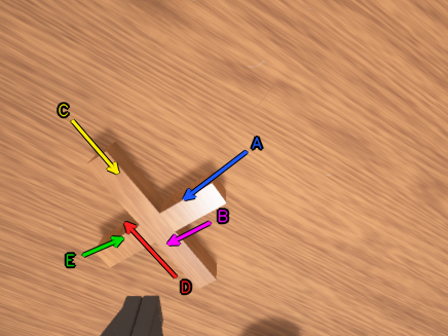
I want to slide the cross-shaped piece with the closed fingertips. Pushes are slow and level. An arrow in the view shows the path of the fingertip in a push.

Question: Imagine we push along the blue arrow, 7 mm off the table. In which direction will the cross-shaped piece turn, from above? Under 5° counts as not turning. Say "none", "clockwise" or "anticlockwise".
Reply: none
